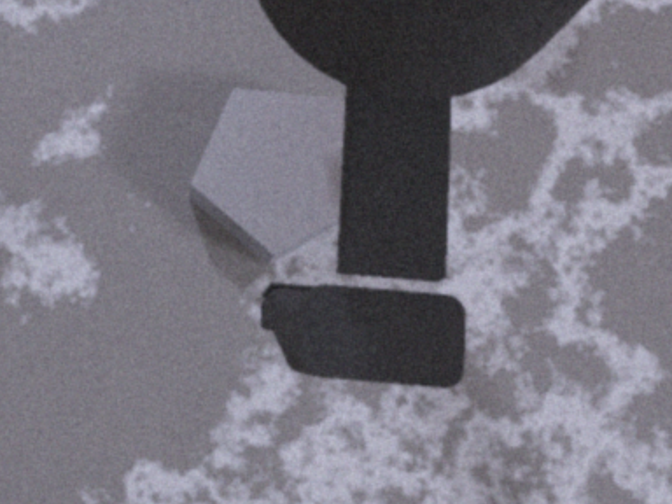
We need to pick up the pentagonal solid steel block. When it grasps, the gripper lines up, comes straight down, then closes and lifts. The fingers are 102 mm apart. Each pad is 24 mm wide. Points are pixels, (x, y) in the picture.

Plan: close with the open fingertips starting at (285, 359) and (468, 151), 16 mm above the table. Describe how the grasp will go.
The fingers miss it, and close on air.
